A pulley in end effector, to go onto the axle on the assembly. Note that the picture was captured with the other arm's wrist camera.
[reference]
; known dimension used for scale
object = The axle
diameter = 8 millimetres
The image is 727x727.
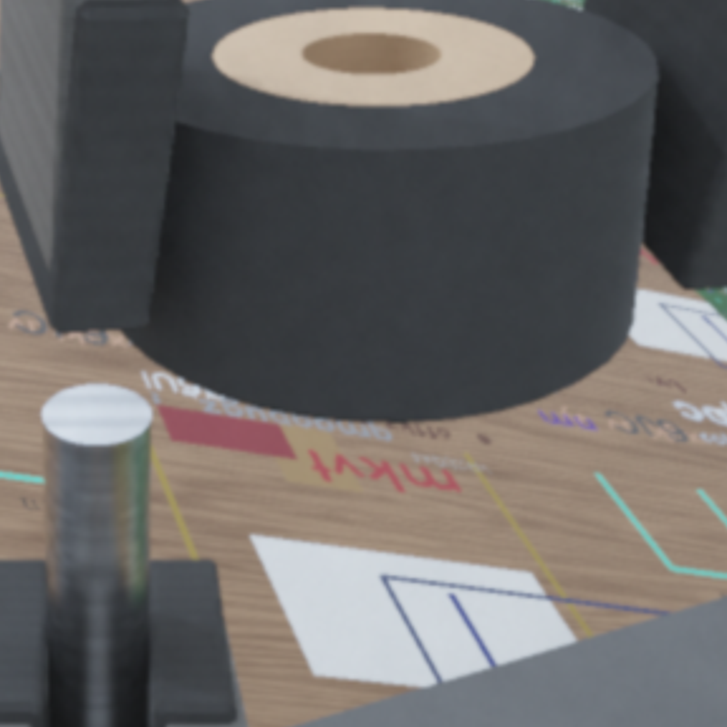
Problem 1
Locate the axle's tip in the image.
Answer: (96, 413)
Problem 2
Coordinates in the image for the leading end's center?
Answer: (364, 300)
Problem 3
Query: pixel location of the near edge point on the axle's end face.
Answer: (92, 444)
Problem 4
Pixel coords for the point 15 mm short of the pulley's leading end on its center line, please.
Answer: (369, 92)
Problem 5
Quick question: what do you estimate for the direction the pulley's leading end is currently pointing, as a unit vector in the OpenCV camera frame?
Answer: [0.04, 0.92, 0.38]
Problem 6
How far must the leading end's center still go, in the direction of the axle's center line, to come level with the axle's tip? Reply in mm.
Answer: 10.9 mm
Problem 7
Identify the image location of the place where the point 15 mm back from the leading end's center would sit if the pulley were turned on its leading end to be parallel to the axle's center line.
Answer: (379, 97)
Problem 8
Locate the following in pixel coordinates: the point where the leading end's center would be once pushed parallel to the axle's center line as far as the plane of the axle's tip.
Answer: (354, 434)
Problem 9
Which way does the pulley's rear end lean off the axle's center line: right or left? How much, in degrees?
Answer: Left, 2°
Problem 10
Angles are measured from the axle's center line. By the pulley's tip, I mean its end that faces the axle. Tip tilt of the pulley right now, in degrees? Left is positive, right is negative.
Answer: -2°
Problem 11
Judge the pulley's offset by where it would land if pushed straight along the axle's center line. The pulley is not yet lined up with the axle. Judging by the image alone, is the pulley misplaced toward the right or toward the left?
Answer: Toward the right
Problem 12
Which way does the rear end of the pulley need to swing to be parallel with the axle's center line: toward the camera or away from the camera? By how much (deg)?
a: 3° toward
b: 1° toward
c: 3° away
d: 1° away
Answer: a
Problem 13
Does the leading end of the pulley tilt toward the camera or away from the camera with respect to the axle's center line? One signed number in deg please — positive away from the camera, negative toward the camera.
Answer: -3
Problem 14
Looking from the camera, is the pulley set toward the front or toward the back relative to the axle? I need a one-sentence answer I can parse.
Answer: It is set toward the front.
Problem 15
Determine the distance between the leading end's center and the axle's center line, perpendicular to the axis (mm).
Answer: 18.5 mm
